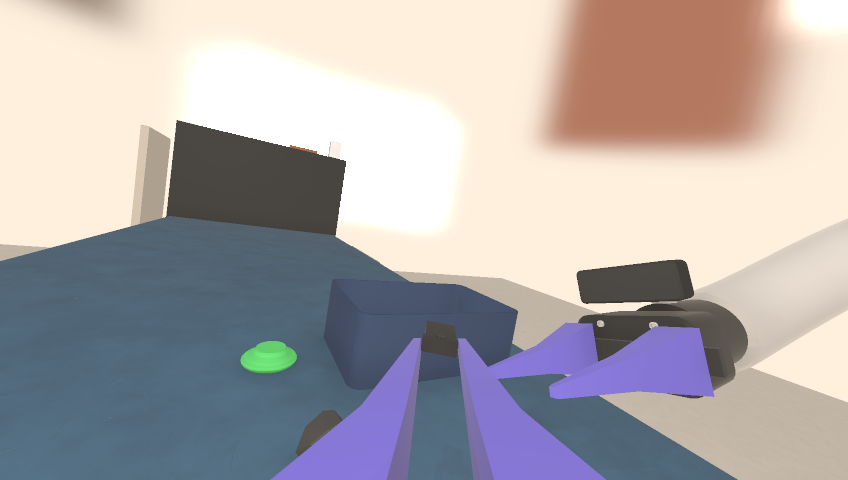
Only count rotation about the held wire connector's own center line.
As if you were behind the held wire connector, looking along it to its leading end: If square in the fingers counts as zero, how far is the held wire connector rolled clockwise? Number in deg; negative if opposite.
11

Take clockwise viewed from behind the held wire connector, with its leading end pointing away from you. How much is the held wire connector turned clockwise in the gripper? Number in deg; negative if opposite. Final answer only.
11

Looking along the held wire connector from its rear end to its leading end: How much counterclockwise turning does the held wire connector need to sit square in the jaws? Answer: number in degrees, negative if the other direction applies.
11
